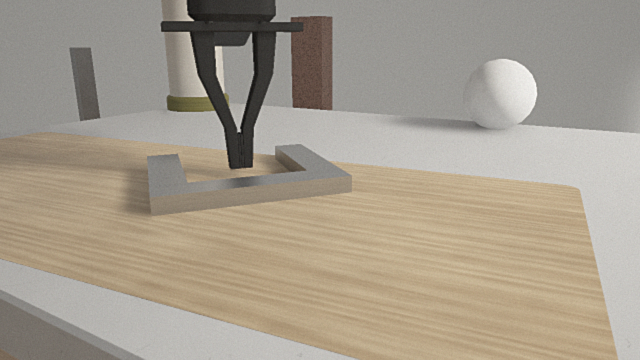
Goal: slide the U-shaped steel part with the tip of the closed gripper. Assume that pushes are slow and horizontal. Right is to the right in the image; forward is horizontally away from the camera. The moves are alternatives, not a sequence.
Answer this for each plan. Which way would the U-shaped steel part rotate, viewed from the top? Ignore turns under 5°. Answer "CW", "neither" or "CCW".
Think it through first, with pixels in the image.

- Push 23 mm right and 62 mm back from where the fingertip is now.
Center of mass: (244, 176)
Path: (240, 167) to (262, 193)
Looking along the push, its line passes 2 mm left of the center of mass.
That leaves almost no lever to turn it.
Answer: neither

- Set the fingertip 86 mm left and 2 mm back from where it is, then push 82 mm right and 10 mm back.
Center of mass: (244, 176)
Path: (120, 168) to (233, 170)
Looking along the push, its line passes 10 mm left of the center of mass.
Pushing on the left turns it clockwise.
Answer: CW

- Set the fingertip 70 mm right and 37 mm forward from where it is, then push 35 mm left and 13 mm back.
Center of mass: (244, 176)
Path: (336, 154) to (290, 158)
Looking along the push, its line passes 34 mm right of the center of mass.
Pushing on the right turns it counterclockwise.
Answer: CCW

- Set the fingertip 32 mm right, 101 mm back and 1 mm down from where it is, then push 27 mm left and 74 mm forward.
Center of mass: (244, 176)
Path: (272, 218) to (242, 178)
Looking along the push, its line passes 2 mm left of the center of mass.
That leaves almost no lever to turn it.
Answer: neither

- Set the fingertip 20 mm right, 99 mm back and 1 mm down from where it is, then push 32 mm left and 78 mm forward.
Center of mass: (244, 176)
Path: (248, 218) to (218, 177)
Looking along the push, its line passes 16 mm left of the center of mass.
Pushing on the left turns it clockwise.
Answer: CW

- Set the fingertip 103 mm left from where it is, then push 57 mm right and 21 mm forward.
Center of mass: (244, 176)
Path: (97, 168) to (184, 161)
Looking along the push, its line passes 59 mm left of the center of mass.
Pushing on the left turns it clockwise.
Answer: CW
